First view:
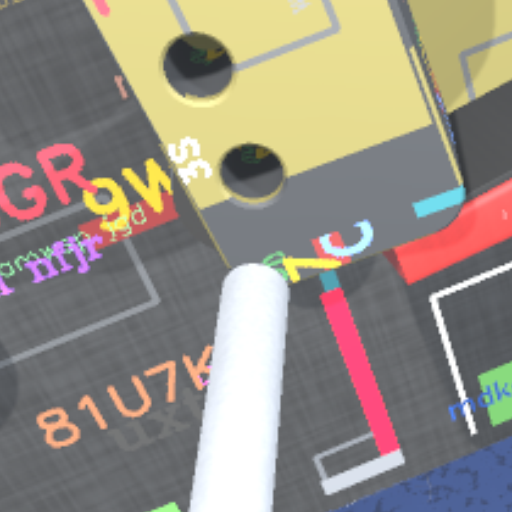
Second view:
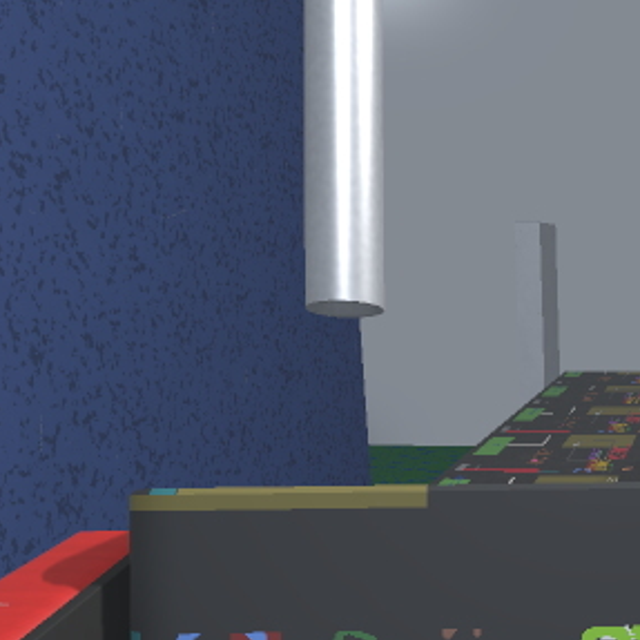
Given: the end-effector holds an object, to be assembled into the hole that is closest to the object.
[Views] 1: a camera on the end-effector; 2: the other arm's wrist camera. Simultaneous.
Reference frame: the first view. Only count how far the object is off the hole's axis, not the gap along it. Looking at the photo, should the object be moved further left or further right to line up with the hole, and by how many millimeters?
Further left, 1 mm
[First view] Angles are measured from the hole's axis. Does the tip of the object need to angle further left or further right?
Further left
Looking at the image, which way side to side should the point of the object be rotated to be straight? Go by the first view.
Left
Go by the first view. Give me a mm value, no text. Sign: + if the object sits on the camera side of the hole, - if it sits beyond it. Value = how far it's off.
-5
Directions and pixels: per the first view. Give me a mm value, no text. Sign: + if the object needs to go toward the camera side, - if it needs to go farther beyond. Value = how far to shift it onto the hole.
5
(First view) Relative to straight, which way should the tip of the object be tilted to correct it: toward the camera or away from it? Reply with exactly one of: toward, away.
away
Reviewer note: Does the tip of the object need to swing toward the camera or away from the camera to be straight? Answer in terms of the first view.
The tip needs to swing 2° away from the camera.
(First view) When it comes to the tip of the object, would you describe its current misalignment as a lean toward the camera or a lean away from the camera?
Toward
